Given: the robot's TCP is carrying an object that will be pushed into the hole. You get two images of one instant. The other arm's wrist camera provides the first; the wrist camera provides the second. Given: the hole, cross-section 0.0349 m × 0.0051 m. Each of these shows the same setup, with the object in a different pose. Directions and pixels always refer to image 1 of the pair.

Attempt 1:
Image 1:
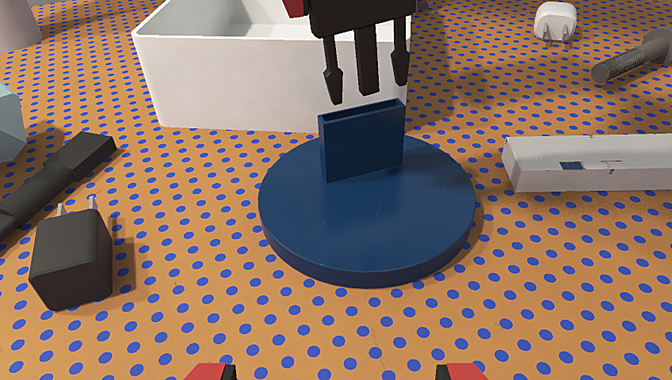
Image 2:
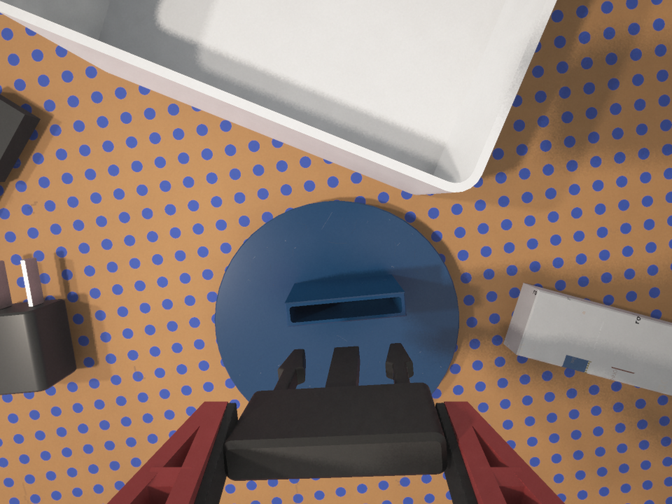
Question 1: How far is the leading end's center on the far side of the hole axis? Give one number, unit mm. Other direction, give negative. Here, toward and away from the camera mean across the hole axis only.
-8.8
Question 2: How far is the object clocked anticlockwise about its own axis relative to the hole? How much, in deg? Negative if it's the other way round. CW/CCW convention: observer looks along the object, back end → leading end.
-0.1
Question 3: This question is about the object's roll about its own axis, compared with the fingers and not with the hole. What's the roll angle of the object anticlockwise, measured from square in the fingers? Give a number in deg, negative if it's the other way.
+5.3

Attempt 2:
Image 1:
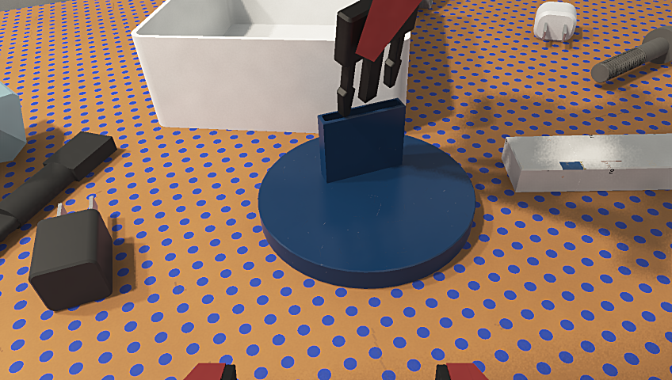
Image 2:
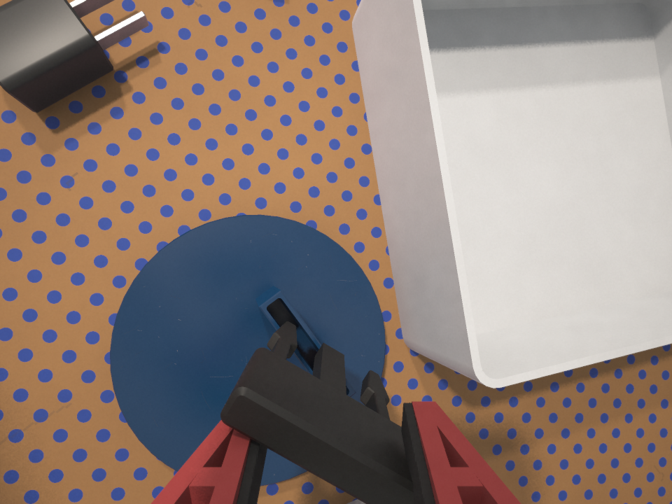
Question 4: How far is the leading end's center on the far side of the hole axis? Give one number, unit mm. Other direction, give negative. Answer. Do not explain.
+5.2
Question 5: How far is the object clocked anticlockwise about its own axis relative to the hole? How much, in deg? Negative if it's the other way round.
+23.3
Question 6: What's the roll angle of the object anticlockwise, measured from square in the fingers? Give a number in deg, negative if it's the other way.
-31.4

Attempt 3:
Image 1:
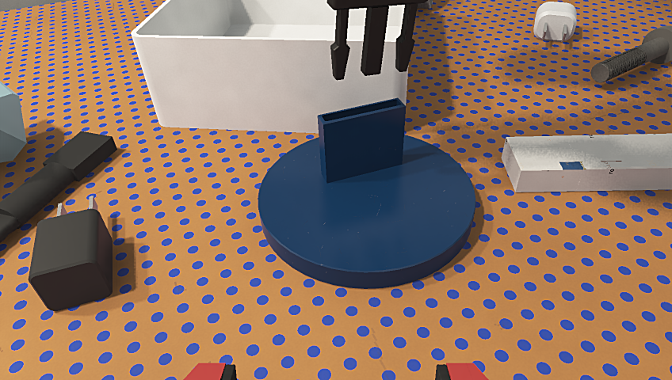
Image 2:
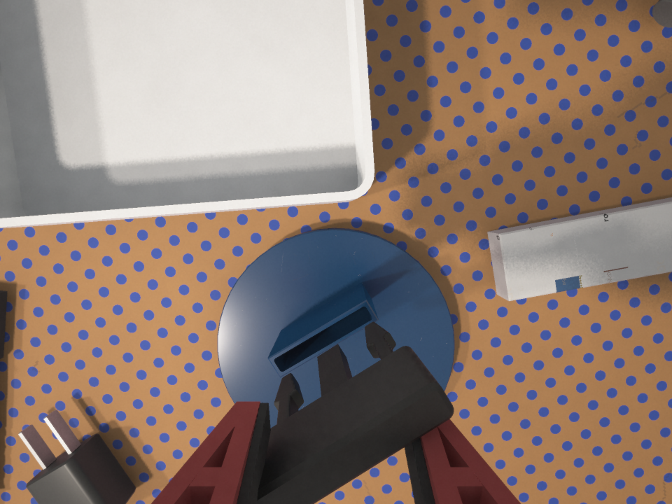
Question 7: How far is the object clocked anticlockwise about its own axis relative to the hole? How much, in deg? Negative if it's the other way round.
+0.1
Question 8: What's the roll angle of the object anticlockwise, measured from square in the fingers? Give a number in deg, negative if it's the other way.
+31.4
